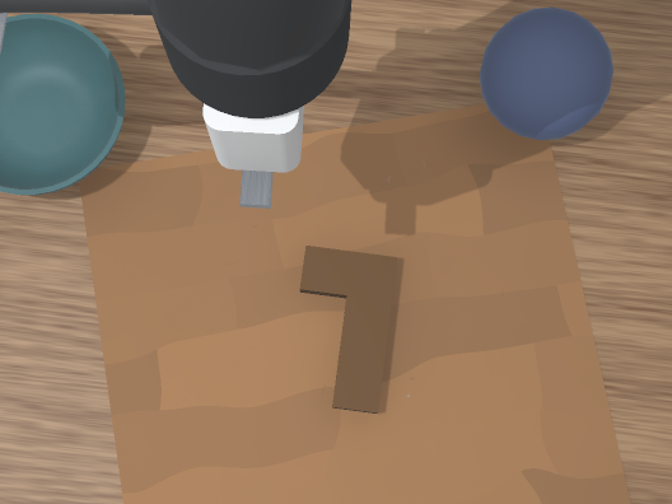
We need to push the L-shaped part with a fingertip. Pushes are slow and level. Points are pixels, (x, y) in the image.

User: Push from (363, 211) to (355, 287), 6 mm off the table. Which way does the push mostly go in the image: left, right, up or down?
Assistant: down

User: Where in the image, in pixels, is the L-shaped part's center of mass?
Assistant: (355, 318)

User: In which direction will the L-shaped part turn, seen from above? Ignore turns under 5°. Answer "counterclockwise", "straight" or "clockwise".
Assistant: straight
